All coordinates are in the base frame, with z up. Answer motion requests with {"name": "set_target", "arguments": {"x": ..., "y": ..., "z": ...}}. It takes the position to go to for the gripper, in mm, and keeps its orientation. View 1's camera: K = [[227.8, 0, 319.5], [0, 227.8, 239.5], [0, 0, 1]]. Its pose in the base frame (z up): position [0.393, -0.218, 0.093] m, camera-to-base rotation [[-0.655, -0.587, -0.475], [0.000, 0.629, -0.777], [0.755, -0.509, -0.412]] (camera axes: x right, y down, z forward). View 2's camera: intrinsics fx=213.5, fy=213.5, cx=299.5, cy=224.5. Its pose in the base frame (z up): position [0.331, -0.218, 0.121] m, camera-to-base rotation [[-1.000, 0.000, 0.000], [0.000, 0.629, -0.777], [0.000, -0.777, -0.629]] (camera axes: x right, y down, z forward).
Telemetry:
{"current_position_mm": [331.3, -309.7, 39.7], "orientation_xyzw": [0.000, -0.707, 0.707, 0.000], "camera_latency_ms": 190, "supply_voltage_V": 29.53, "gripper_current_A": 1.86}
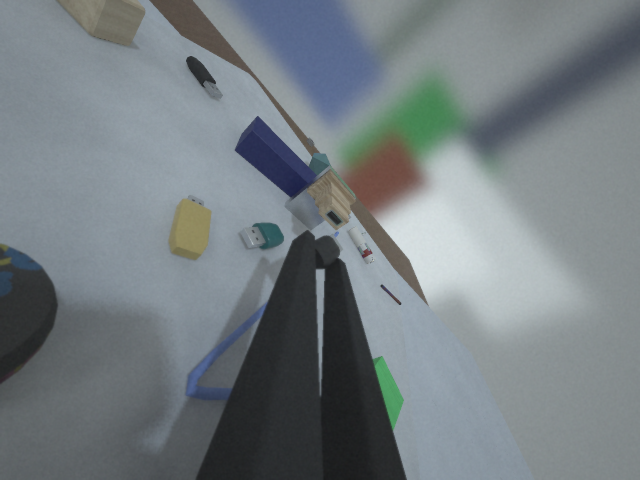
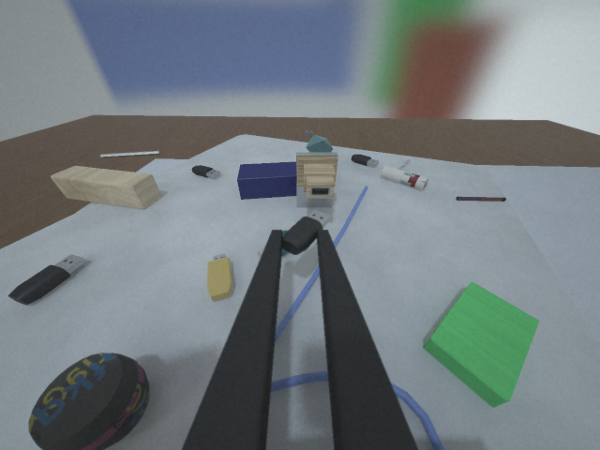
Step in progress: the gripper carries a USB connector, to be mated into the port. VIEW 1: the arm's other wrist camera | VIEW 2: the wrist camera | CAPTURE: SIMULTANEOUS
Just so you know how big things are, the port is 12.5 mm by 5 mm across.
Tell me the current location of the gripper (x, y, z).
[331.3, -309.7, 39.7]
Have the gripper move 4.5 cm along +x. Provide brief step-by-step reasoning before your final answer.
Now at [331.3, -309.7, 39.7]
Move by [45.0, 0.0, 0.0]
x: 331.3 + 45.0 = 376.3
y: -309.7 + 0.0 = -309.7
z: 39.7 + 0.0 = 39.7
Final answer: {"name": "set_target", "arguments": {"x": 376.3, "y": -309.7, "z": 39.7}}
